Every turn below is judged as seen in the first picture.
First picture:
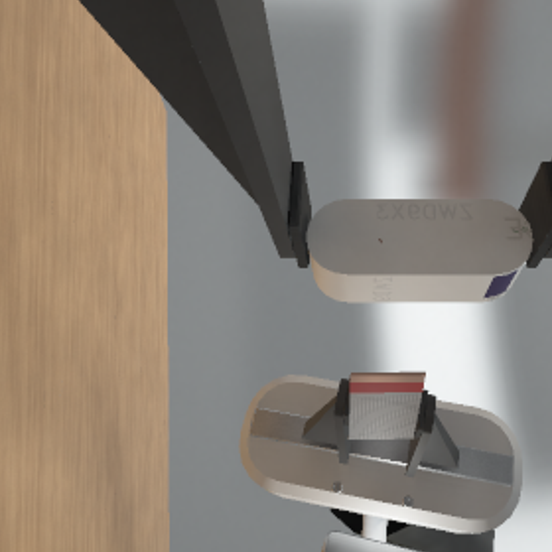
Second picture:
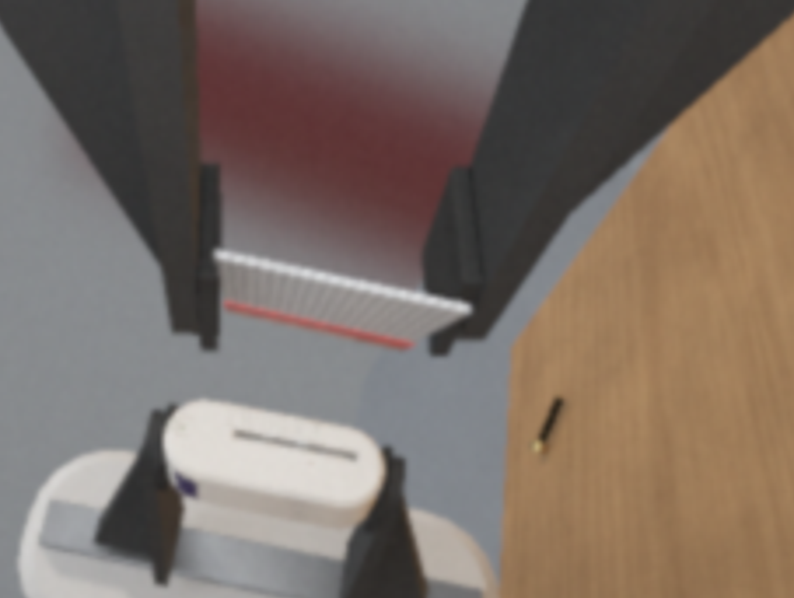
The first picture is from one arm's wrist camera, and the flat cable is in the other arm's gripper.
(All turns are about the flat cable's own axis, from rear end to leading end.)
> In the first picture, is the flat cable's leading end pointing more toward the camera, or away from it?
Toward

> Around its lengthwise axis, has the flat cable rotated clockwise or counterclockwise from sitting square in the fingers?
Counterclockwise
